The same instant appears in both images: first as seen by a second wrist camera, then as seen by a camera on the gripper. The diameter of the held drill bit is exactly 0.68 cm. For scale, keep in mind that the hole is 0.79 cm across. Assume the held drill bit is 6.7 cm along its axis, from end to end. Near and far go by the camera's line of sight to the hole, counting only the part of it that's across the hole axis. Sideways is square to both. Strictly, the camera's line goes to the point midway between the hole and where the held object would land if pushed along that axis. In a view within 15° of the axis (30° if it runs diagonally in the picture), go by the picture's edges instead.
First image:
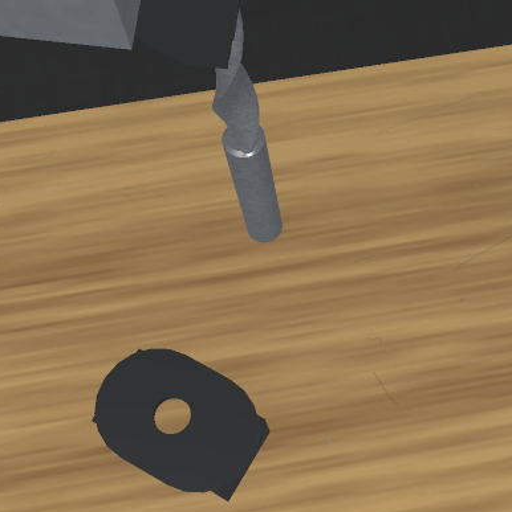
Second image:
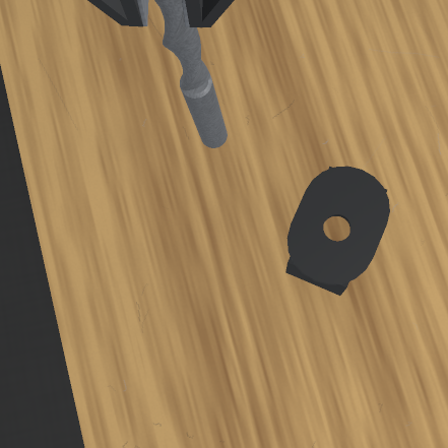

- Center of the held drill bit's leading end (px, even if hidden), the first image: (265, 228)
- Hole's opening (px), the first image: (171, 415)
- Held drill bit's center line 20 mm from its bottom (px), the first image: (251, 171)
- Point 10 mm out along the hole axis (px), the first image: (161, 405)
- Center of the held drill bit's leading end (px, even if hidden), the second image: (214, 136)
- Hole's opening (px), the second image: (337, 227)
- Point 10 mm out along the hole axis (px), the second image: (341, 217)
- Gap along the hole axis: 23.7 mm
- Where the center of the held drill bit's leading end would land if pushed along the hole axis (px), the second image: (220, 170)
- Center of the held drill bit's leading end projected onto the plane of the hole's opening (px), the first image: (273, 274)
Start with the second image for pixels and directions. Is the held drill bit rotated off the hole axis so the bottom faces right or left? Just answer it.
Right
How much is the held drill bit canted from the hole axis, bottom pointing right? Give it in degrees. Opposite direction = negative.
3
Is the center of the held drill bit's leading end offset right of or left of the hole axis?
Left
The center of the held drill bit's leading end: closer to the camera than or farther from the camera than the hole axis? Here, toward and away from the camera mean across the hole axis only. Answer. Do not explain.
Farther
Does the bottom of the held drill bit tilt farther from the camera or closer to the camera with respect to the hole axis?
Farther
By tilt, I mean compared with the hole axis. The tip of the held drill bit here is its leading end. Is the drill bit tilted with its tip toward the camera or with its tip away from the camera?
It's tilted 3° with its tip away from the camera.
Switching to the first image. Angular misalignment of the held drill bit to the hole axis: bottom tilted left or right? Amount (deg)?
1° right
